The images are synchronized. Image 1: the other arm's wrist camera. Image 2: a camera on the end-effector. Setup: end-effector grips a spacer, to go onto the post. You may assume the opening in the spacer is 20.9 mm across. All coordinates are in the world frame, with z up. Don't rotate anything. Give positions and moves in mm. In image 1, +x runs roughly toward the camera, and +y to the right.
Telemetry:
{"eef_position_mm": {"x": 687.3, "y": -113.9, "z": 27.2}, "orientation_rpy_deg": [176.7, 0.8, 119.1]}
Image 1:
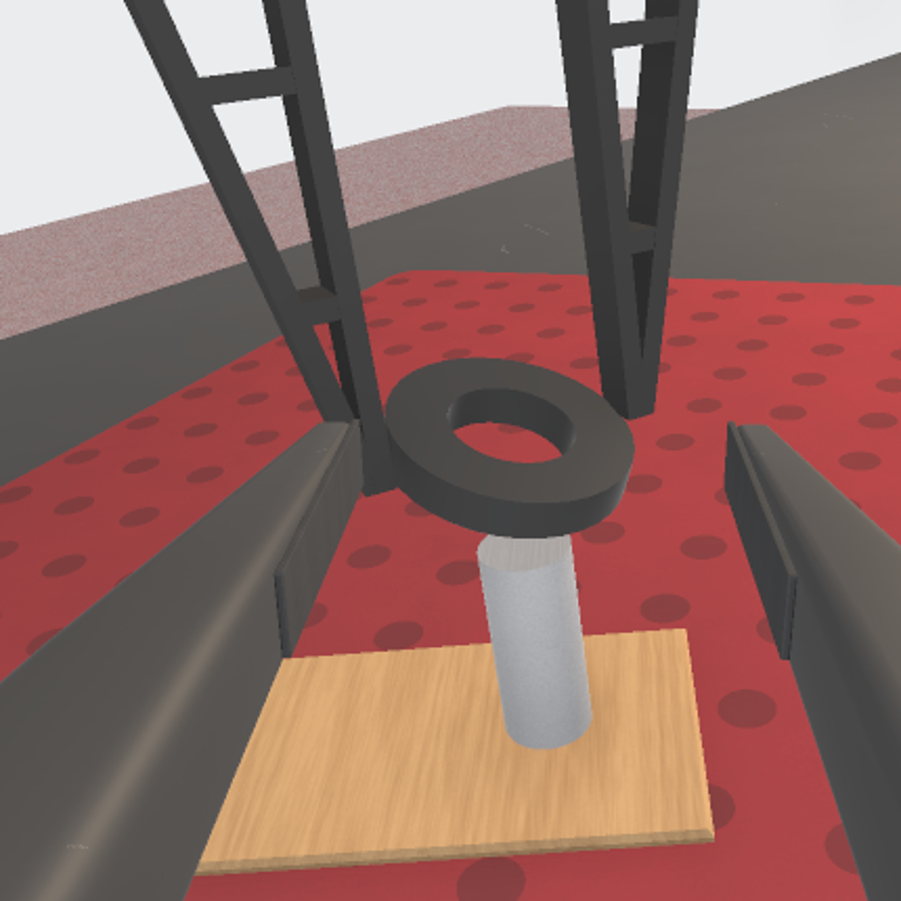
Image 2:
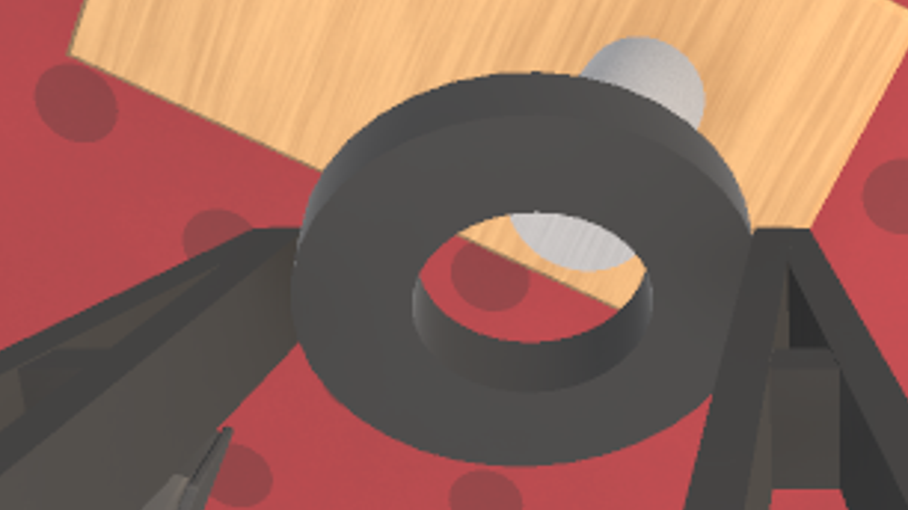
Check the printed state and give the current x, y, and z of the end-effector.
{"x": 687.3, "y": -113.9, "z": 27.2}
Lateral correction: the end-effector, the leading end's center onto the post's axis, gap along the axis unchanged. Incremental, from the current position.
{"x": 0.0, "y": 1.2, "z": 0.0}
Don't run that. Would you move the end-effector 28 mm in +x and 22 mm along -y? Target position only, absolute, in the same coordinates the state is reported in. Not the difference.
{"x": 715.3, "y": -135.9, "z": 27.2}
